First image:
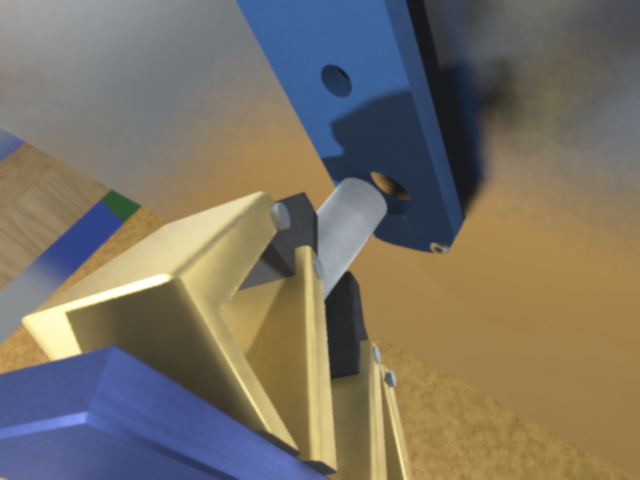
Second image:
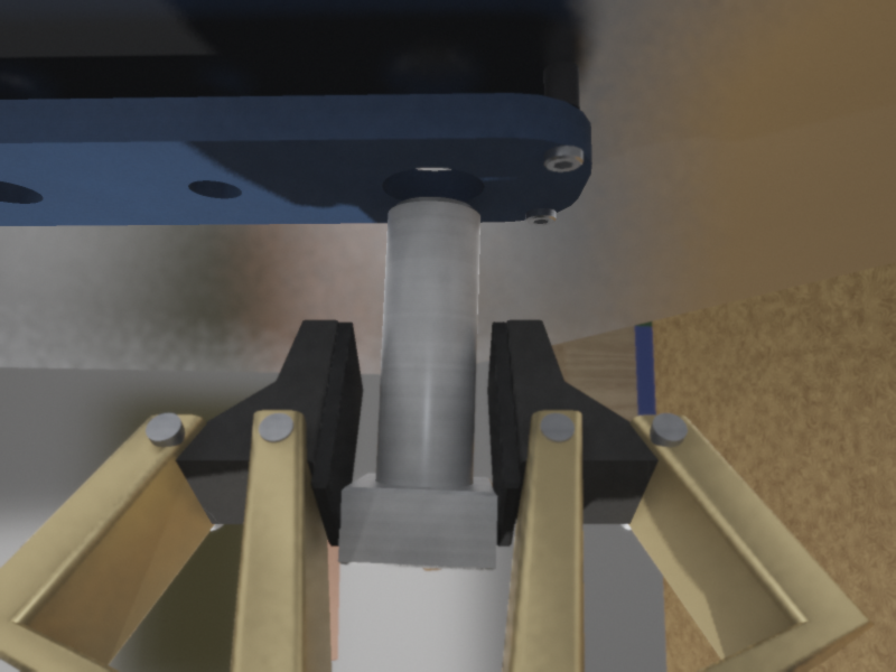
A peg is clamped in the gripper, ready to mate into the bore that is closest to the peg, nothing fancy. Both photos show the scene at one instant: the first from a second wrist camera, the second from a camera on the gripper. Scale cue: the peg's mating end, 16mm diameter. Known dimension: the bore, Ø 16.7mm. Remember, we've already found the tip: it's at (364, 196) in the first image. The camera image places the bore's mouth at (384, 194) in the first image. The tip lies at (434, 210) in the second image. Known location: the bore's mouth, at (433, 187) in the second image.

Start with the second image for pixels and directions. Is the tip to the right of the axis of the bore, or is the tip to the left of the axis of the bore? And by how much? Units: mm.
right, 0.2 mm
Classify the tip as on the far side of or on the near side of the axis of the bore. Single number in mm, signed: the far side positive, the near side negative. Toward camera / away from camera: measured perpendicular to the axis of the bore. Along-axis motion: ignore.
+6.0
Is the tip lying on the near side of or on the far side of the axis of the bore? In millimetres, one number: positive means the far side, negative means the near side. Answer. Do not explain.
+6.0
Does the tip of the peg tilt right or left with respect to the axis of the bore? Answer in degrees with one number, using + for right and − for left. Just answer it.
+2
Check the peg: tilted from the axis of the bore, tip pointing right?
yes
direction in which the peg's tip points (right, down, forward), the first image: [0.56, -0.72, 0.41]
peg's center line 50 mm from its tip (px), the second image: (423, 507)
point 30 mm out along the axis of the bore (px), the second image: (432, 370)
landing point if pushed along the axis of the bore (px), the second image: (434, 200)
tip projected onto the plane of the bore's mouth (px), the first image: (367, 191)
